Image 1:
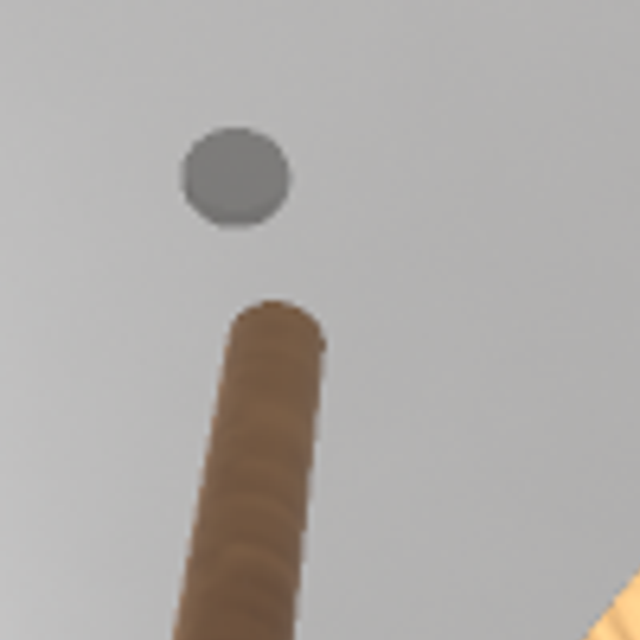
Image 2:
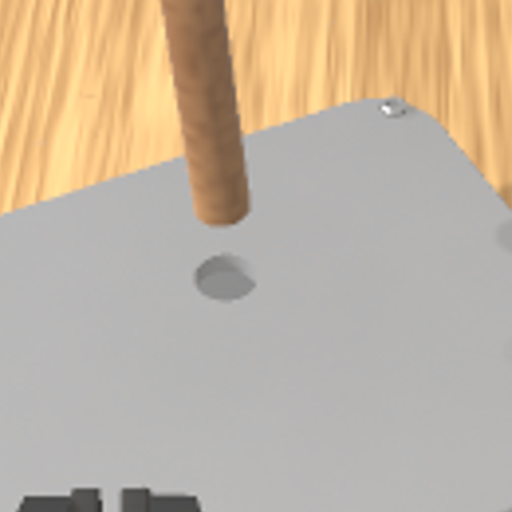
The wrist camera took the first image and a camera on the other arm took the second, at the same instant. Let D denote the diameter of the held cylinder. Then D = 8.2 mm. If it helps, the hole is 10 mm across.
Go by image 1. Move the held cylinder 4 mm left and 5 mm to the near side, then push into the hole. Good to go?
Not yet. Swing the held cylinder's rear end 4° right and 3° to the near side, pivoting on its leading end. Then make that move, and push it straight in.
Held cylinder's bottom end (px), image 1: (276, 344)
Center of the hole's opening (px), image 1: (235, 178)
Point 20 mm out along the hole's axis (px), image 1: (229, 277)
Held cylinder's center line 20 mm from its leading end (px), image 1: (256, 481)
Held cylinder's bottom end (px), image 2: (222, 206)
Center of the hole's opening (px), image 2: (226, 277)
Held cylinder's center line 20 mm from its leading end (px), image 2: (206, 100)
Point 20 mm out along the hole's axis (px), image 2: (223, 182)
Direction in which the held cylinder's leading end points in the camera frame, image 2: [0.13, 0.69, 0.71]
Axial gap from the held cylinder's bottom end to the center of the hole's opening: 21 mm
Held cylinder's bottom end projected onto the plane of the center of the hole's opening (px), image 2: (225, 309)
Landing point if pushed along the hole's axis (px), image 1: (277, 232)
